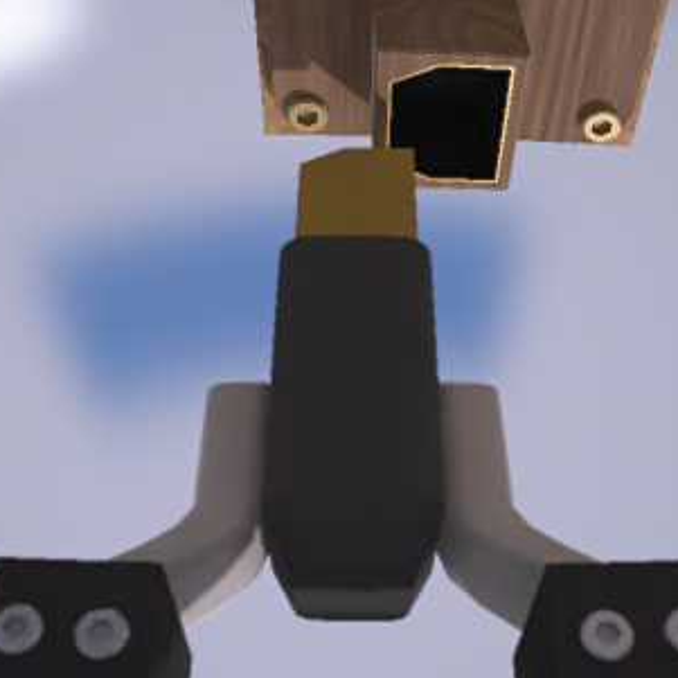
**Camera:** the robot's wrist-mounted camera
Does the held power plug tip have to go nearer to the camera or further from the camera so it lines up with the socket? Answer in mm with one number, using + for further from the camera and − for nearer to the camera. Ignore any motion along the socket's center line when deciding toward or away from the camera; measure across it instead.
-8

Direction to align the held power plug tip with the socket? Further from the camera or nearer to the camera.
nearer

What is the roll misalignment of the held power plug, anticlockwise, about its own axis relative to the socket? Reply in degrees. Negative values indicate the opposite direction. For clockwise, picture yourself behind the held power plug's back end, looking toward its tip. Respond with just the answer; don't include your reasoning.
0

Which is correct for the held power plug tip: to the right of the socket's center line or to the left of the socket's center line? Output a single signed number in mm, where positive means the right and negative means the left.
-13

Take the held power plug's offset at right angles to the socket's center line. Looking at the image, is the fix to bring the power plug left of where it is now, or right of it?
The fix is to bring it right.

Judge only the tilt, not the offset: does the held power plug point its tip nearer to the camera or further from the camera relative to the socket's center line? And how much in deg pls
nearer, 1 degree
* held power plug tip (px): (355, 198)
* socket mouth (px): (446, 125)
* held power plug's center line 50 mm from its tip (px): (352, 526)
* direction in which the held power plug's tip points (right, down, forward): [0.02, -0.84, 0.54]
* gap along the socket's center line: 5 mm
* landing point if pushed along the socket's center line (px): (355, 173)
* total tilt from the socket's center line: 1 degree
